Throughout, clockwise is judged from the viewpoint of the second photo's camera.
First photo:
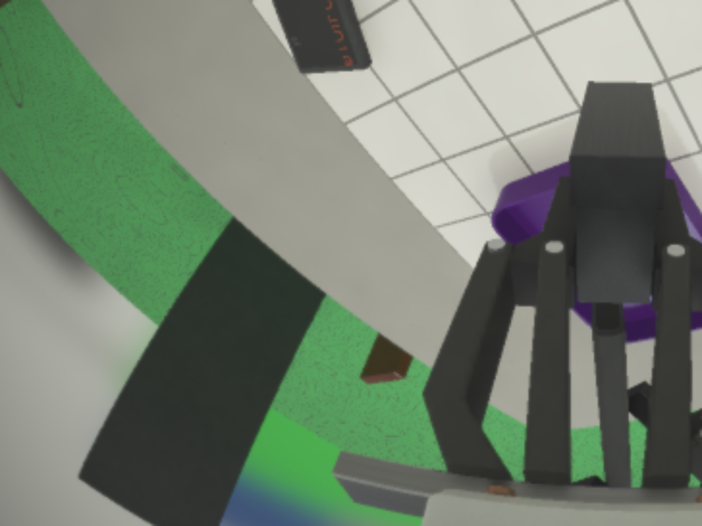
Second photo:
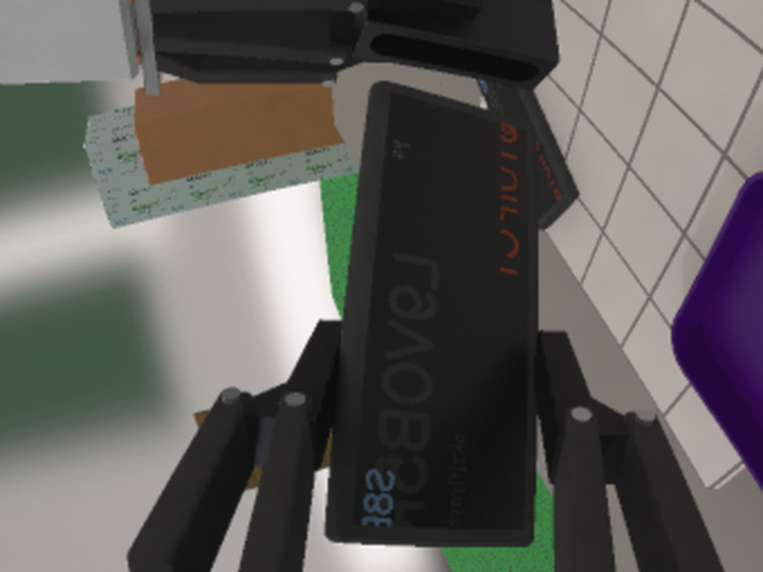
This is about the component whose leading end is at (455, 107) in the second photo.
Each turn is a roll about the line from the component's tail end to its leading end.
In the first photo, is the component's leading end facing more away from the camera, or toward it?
toward

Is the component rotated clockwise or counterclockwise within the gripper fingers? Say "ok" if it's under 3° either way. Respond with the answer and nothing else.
clockwise
